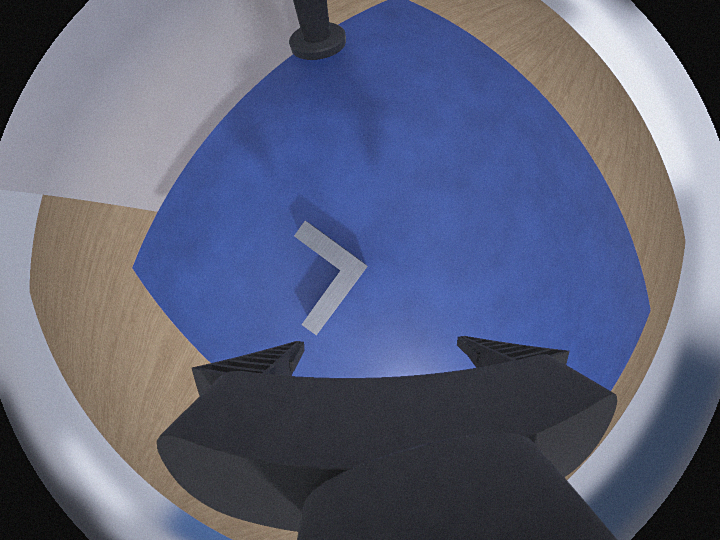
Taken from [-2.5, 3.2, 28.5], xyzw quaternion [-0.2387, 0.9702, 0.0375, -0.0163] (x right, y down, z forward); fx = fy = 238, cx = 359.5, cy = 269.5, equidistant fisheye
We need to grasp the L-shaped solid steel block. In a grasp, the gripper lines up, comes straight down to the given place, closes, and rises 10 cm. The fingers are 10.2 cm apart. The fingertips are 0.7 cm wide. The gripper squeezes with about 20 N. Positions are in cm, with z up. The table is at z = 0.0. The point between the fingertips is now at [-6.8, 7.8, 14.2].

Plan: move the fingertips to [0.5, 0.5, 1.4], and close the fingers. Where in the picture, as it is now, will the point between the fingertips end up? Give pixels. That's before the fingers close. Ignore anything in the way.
[345, 217]

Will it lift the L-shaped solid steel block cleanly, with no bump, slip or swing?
No.

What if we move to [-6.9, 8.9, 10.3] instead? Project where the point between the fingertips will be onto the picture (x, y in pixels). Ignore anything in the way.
[373, 339]

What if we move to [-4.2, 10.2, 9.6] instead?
[336, 334]

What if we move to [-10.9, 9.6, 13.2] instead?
[418, 381]
